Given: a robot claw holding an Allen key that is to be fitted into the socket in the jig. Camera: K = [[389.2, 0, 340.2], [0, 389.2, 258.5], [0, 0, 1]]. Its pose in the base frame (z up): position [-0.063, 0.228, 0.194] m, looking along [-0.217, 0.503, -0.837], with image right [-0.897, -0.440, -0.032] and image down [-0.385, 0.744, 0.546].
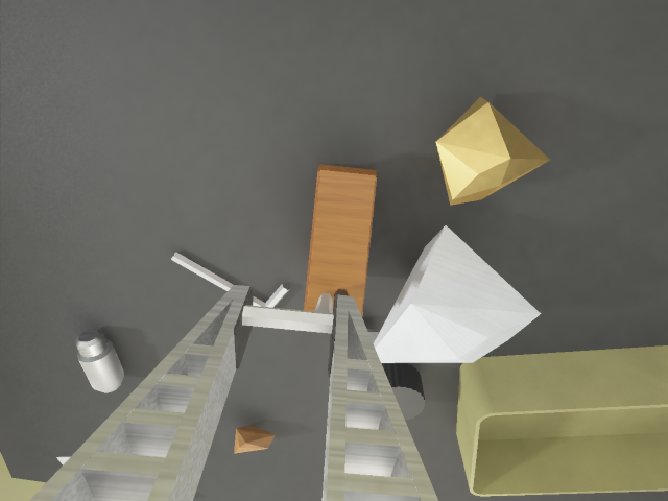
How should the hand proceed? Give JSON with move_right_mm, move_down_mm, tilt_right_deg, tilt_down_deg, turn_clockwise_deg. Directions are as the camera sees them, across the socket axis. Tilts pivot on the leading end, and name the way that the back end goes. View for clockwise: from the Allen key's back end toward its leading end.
{"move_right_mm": 7.1, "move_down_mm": -1.2, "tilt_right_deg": 0, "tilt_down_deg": 1, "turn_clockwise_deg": 0}

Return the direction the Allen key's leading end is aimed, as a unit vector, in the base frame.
[-0.20, 0.51, -0.84]

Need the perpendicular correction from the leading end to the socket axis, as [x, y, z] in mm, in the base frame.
[-6.0, -3.9, -1.0]

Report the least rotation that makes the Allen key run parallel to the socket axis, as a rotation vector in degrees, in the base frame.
[0, 0, 0]
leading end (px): [325, 298]
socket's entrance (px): [341, 296]
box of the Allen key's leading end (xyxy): [319, 292, 332, 304]
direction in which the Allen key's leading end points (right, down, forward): [-0.02, 0.00, 1.00]

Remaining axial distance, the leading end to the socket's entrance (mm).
Hard to tell from nearly end-on: about 0 to 6 mm. A look from the side would settle it.
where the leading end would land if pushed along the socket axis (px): [325, 298]
